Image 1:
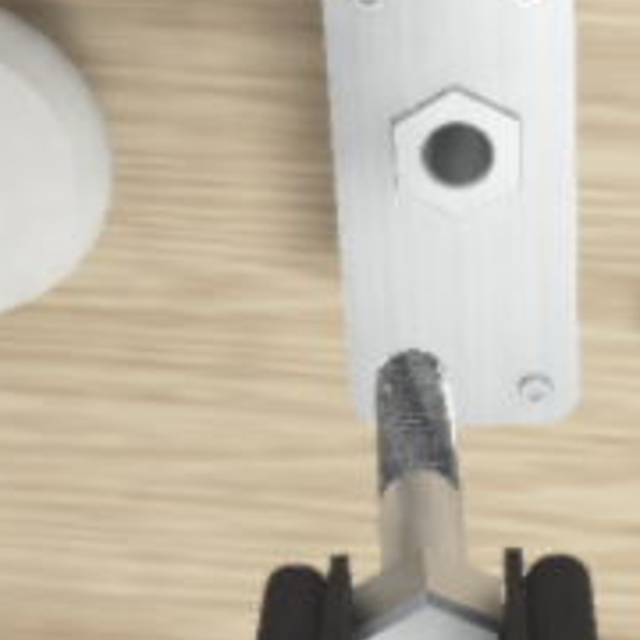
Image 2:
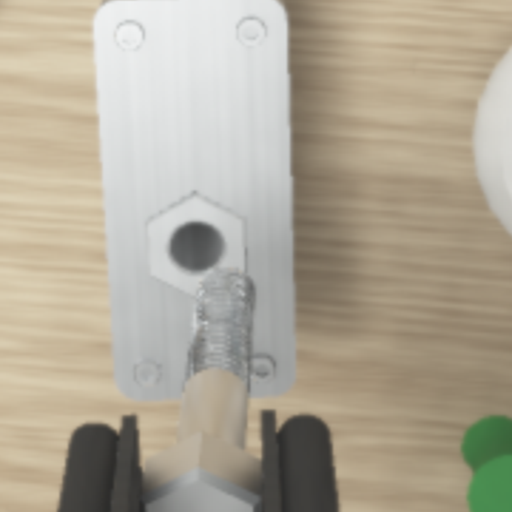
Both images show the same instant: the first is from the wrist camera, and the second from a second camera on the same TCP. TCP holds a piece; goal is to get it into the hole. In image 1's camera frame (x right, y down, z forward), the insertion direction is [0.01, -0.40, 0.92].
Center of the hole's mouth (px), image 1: x=457, y=155
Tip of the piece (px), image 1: x=412, y=380
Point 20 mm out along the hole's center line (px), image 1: x=458, y=237
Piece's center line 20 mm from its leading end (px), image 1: x=418, y=483
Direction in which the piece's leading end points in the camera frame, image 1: [-0.05, -0.31, 0.95]
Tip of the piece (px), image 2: x=227, y=292
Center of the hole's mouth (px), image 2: x=196, y=248
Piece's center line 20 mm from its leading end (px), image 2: x=217, y=376
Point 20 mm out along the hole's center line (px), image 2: x=193, y=302
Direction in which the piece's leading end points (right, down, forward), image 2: [0.07, -0.32, 0.95]
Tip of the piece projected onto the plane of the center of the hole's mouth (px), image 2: x=227, y=196
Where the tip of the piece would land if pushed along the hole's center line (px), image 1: x=417, y=217
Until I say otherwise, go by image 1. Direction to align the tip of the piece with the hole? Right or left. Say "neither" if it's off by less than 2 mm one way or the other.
Right
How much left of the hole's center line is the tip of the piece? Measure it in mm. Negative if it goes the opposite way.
4.8
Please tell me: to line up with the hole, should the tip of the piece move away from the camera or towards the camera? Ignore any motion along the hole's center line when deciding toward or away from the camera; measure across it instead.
Towards
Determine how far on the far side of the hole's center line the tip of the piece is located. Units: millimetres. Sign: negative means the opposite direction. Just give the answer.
8.7
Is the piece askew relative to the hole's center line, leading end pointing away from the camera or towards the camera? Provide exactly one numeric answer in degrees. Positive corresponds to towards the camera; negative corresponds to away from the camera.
-5
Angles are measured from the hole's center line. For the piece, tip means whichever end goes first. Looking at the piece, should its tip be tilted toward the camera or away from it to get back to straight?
toward
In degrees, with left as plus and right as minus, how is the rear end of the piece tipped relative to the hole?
-3°
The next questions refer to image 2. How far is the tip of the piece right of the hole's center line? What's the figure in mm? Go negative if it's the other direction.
4.6
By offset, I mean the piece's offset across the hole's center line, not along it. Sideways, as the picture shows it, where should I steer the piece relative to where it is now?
Further left
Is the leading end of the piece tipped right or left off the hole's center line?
Right
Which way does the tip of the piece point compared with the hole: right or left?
Right
